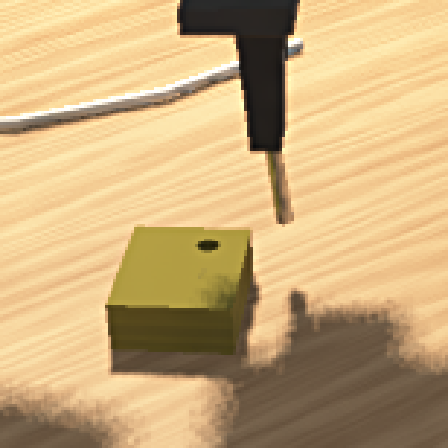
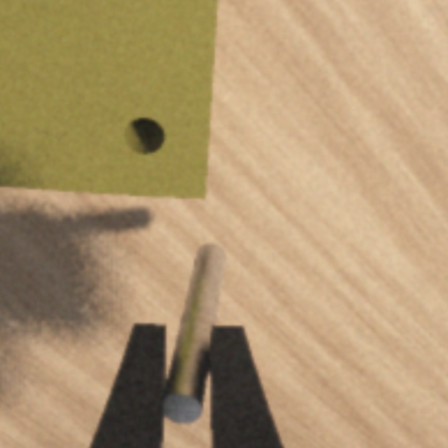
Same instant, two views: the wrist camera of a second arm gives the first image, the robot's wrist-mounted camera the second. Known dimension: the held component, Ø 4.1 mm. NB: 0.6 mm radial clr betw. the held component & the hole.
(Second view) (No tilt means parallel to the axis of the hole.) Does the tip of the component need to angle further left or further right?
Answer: Further left
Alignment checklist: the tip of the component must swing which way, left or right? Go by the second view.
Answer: left
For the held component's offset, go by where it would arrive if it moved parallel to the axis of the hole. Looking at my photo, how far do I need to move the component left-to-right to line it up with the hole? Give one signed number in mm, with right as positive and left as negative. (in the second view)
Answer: -9.5 mm
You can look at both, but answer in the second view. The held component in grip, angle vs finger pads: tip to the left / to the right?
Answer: right
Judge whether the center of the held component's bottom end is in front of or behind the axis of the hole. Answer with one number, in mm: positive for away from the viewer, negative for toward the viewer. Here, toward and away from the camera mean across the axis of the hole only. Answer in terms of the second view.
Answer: 16.8
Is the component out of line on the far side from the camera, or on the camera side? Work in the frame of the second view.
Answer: On the far side from the camera, 16.8 mm.
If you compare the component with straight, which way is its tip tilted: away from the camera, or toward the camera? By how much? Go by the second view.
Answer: Away from the camera, 5.9 degrees
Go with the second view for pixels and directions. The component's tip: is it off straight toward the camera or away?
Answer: Away, by 5.9°.
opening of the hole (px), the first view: (208, 245)
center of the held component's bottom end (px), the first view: (285, 219)
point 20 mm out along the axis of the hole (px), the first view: (203, 168)
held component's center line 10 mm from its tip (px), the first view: (278, 184)
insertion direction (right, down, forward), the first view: [0.09, 0.81, 0.58]
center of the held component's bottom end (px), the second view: (211, 256)
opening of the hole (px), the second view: (144, 136)
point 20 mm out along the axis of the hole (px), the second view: (131, 221)
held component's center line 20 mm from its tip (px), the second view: (194, 342)
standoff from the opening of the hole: 2.1 mm
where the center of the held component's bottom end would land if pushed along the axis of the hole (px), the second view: (210, 247)
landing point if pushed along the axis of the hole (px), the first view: (285, 227)
